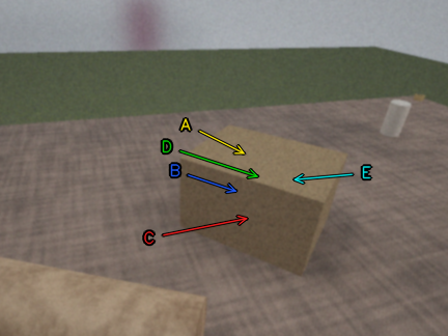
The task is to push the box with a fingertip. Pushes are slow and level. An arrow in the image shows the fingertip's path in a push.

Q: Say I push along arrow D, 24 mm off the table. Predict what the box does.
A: It slides, and turns clockwise by about 15° (seen from above).
